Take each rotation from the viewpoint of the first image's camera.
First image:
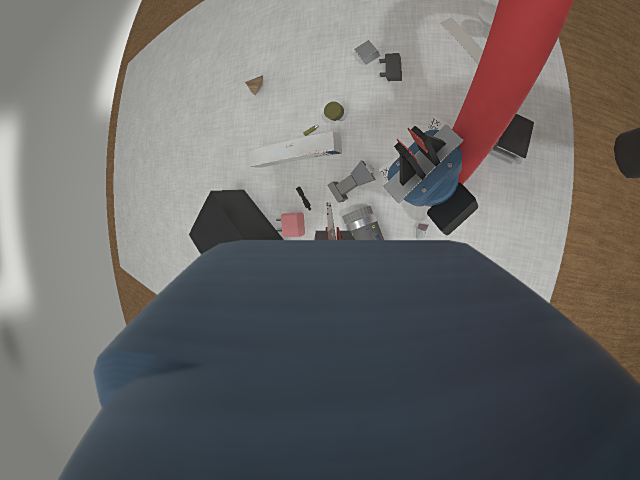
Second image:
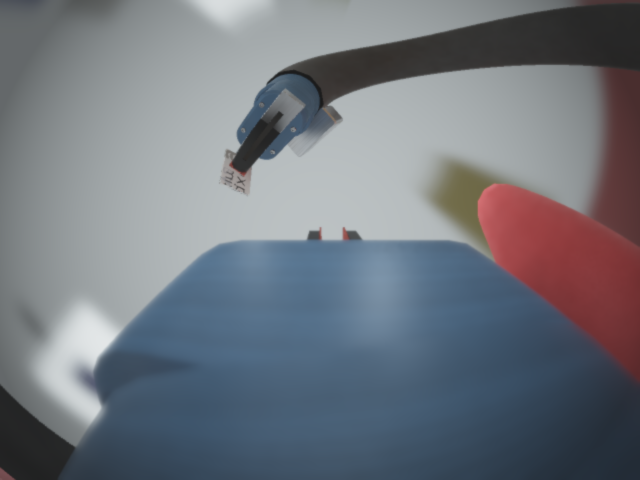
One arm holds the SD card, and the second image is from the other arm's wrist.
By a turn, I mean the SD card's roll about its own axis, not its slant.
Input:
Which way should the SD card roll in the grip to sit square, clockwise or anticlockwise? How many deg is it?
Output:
9 degrees clockwise
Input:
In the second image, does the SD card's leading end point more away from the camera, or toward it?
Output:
toward
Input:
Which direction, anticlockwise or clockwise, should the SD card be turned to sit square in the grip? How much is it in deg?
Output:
9 degrees clockwise
